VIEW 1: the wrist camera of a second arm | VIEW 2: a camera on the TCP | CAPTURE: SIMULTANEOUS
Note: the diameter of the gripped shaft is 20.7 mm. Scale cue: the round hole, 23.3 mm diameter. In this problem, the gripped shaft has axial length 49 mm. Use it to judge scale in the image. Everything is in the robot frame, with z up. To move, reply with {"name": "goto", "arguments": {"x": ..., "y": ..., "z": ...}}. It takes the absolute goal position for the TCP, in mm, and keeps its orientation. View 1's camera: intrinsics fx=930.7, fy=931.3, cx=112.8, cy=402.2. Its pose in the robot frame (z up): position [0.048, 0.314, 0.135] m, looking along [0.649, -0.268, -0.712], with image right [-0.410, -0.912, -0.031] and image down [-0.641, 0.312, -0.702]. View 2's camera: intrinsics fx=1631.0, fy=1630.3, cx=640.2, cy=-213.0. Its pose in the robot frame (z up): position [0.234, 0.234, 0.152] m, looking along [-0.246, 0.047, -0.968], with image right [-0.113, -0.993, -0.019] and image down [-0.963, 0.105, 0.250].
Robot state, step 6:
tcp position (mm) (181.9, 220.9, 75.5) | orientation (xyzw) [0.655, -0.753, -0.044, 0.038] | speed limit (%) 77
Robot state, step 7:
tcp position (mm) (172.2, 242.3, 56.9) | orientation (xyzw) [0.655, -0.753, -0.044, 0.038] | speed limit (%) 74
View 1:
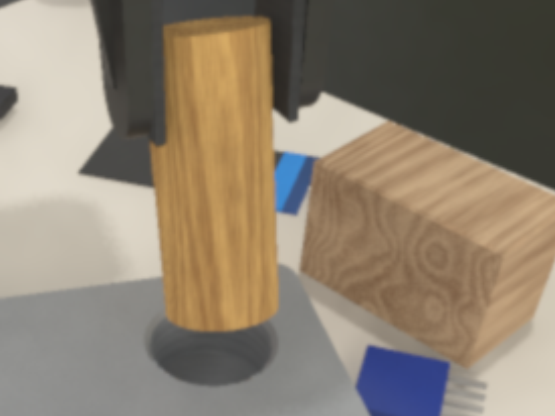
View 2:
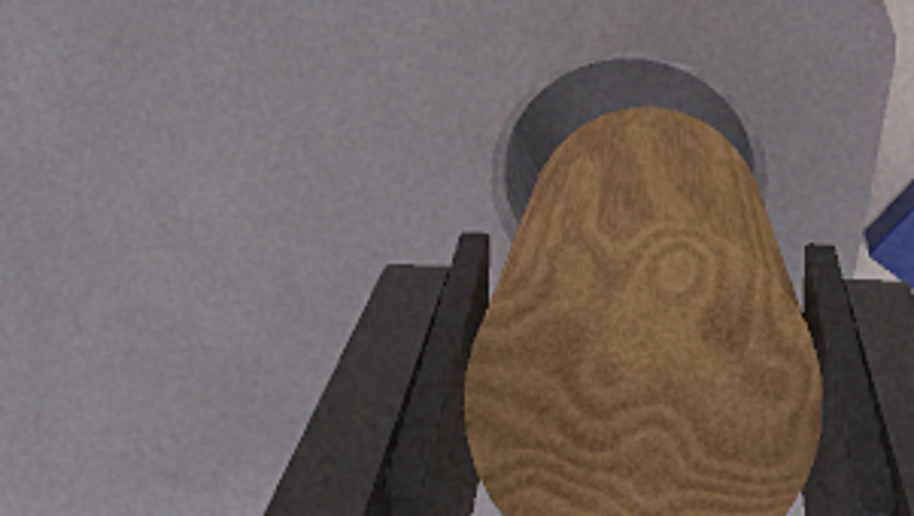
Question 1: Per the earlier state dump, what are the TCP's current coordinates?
(172.2, 242.3, 56.9)

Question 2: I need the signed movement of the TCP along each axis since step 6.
(-9.7, 21.4, -18.6)

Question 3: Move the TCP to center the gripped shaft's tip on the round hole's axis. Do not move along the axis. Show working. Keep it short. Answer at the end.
Now at (172.2, 242.3, 56.9)
Move by (0.6, 1.6, 0.0)
x: 172.2 + 0.6 = 172.8
y: 242.3 + 1.6 = 243.9
z: 56.9 + 0.0 = 56.9
Answer: {"name": "goto", "arguments": {"x": 172.8, "y": 243.9, "z": 56.9}}

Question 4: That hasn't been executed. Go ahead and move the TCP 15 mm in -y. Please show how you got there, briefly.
Now at (172.2, 242.3, 56.9)
Move by (0.0, -15.0, 0.0)
x: 172.2 + 0.0 = 172.2
y: 242.3 - 15.0 = 227.3
z: 56.9 + 0.0 = 56.9
Answer: {"name": "goto", "arguments": {"x": 172.2, "y": 227.3, "z": 56.9}}
